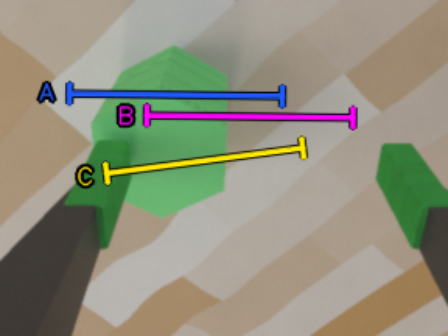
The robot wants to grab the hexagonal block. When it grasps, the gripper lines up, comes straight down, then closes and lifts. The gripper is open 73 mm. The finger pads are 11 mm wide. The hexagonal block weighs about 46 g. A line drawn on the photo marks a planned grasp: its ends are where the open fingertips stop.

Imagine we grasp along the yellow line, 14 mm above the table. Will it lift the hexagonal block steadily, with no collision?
No
